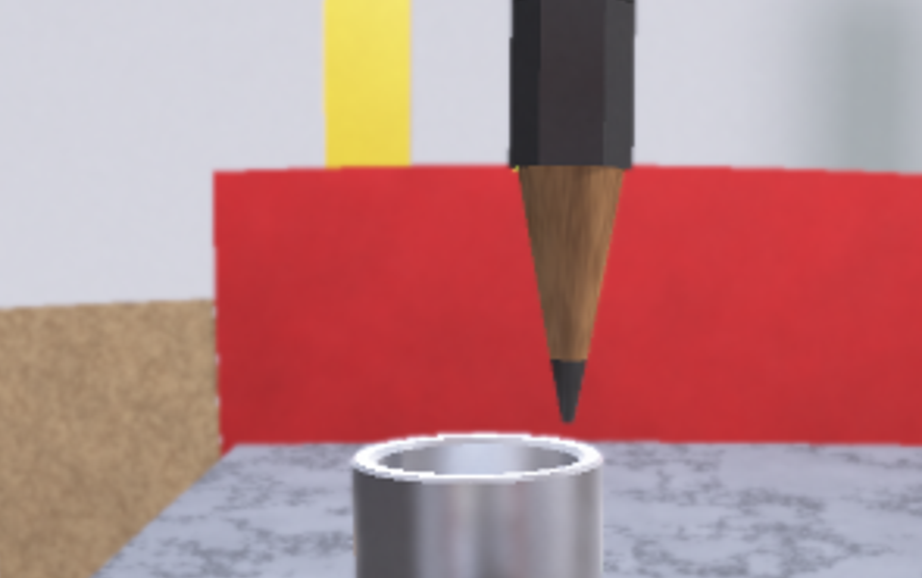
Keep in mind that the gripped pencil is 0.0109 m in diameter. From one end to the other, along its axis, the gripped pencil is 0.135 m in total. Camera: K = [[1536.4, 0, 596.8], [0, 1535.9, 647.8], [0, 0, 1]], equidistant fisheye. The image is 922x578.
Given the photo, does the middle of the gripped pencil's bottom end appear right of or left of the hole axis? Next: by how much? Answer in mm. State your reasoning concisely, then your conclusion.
Bottom at [567, 422], hole at [477, 454]
Gap along the axis ≈ 2.5 mm
Pushed straight in, it lands at [567, 449]
Its miss has a component of 90.5 px right
Scale that way ≈ 11.36 px/mm
Offset = 90.5 / 11.36 = 8.0 mm
Final answer: right, 8.0 mm
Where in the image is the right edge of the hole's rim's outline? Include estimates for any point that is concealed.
[579, 454]
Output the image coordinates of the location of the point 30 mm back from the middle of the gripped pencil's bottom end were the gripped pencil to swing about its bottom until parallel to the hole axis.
[569, 82]
